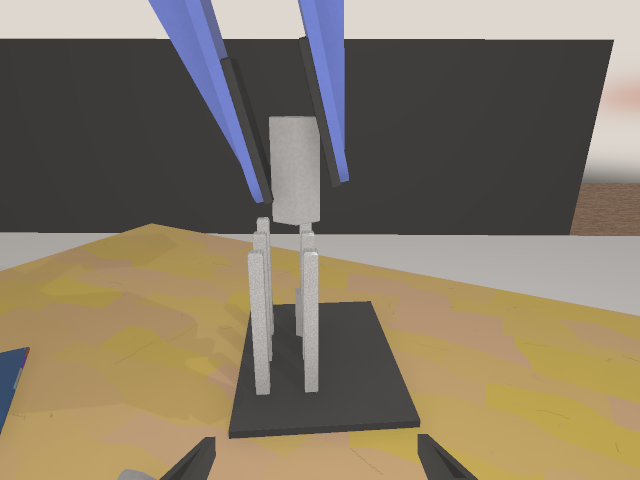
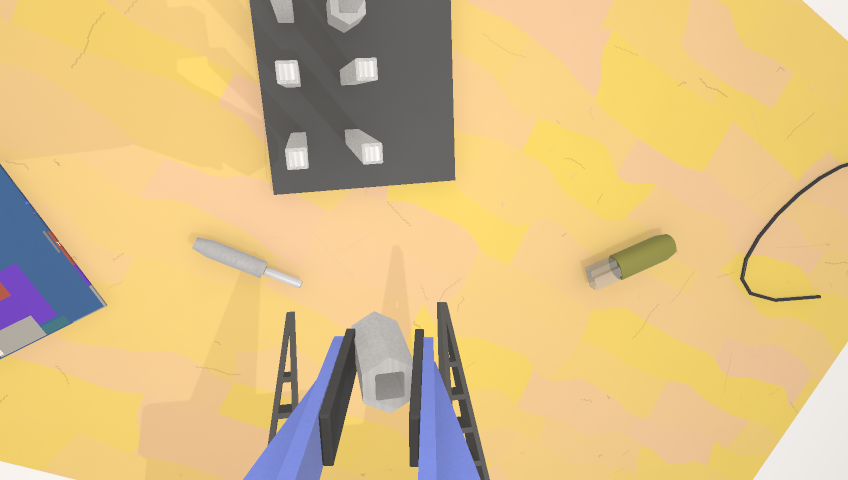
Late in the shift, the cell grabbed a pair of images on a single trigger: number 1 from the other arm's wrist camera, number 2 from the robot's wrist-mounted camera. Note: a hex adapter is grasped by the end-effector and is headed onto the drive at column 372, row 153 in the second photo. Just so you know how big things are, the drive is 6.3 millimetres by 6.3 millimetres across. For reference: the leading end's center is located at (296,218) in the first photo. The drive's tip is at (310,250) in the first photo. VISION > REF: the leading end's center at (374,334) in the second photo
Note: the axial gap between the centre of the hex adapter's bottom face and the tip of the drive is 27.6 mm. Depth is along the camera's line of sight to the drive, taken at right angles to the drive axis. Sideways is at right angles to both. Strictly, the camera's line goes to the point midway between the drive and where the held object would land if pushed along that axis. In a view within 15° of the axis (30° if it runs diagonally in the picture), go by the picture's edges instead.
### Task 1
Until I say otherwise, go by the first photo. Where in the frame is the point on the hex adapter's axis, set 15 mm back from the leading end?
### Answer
(295,163)
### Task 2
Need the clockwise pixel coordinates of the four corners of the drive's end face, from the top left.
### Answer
(303,248), (316,247), (317,252), (304,252)
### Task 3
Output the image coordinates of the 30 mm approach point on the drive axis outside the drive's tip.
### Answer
(310,178)
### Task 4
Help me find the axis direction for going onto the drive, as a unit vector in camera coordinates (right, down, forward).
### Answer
[0.00, 0.94, 0.33]
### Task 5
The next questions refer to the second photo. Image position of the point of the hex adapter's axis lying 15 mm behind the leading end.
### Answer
(382,360)
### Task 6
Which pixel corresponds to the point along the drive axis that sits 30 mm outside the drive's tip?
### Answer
(387,166)
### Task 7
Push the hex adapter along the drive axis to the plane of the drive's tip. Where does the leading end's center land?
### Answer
(364,298)
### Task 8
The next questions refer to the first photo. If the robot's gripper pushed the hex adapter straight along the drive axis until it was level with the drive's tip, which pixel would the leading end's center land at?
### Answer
(298,305)
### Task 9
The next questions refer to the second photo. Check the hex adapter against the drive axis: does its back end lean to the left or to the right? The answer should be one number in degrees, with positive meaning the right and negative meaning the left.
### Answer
0.0
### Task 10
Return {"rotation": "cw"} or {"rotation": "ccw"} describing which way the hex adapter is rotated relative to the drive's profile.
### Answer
{"rotation": "cw"}
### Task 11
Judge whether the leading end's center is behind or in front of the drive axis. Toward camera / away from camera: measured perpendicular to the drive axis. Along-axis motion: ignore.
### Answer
Behind
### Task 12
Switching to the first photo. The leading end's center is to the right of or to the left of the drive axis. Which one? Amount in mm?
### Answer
4.5 mm left
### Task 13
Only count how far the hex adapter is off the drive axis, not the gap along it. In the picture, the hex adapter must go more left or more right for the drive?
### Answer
More right
